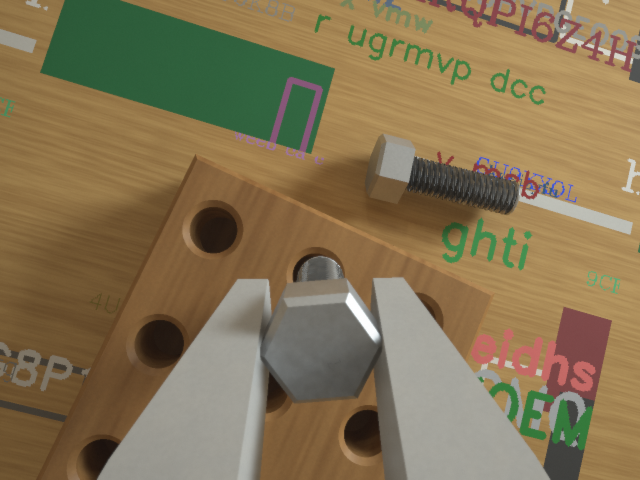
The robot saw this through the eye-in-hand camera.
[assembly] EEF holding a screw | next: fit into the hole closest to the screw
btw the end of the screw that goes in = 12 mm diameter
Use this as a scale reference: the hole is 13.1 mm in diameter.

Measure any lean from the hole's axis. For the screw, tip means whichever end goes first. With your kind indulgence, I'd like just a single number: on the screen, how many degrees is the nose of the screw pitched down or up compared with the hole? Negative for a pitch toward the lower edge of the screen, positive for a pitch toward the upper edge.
+14.6°
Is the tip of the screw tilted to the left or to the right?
The tip is tilted to the right.
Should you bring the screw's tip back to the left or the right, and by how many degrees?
The left, 6.3°
